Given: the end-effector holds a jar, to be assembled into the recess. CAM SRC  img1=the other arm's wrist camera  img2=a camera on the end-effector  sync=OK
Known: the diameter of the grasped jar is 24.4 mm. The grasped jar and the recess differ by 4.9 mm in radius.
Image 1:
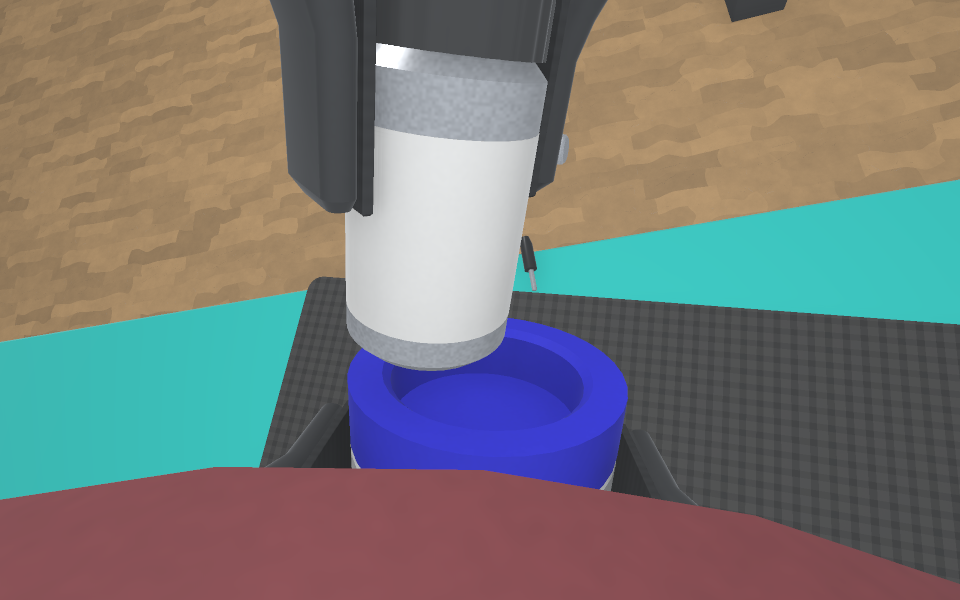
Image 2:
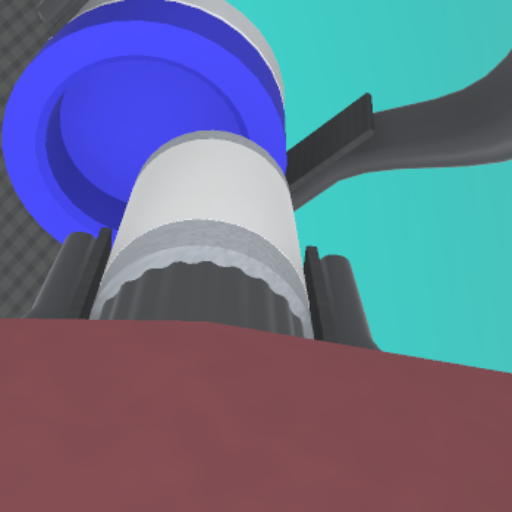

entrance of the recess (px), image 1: (487, 368)
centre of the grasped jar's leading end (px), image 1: (426, 331)
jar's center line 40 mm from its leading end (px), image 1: (449, 48)
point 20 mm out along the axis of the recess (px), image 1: (494, 260)
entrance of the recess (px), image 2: (142, 156)
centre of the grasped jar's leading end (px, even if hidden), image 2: (211, 199)
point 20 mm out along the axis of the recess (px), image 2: (120, 224)
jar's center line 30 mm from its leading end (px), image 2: (202, 307)
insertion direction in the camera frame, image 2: [0.08, -0.40, 0.91]
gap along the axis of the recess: 10.0 mm
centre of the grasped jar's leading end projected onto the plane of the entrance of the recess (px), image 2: (216, 167)
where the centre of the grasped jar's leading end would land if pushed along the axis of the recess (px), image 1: (425, 386)
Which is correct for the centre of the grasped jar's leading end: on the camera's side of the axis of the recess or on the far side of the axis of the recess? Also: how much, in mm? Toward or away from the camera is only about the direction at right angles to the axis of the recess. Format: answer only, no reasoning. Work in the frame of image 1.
camera's side, 7.0 mm
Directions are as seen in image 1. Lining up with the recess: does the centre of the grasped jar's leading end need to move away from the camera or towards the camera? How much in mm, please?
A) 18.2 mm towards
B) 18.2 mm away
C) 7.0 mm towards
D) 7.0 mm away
D
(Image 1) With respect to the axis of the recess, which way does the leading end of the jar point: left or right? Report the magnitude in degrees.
left, 4 deg
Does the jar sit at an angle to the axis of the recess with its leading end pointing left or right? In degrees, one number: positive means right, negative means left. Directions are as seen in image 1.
-4
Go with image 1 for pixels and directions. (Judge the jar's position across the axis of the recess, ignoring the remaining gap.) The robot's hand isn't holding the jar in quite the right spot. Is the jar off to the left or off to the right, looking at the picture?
It's off to the left.
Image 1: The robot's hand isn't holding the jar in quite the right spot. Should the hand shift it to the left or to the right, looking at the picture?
It should shift it to the right.
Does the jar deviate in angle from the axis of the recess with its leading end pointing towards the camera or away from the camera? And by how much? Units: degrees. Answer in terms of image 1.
away, 8 deg
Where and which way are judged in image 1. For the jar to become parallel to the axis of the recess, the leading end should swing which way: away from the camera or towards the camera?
towards
